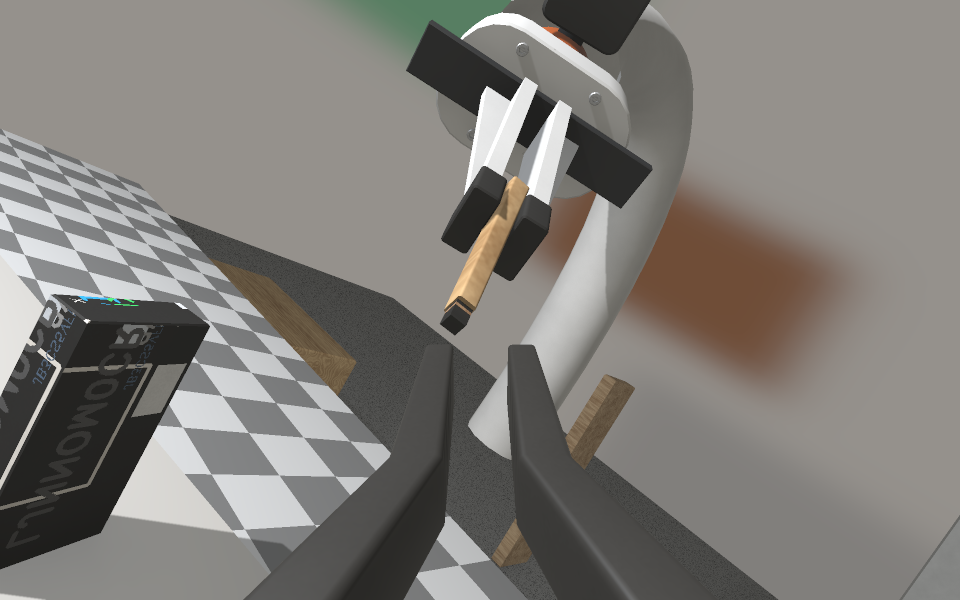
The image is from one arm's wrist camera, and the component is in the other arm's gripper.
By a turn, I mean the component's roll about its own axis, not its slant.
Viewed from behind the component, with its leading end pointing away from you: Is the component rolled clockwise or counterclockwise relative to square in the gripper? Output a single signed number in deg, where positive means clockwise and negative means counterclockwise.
-8.8
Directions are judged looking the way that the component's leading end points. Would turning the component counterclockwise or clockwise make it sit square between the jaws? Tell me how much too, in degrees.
Clockwise, 8.8°
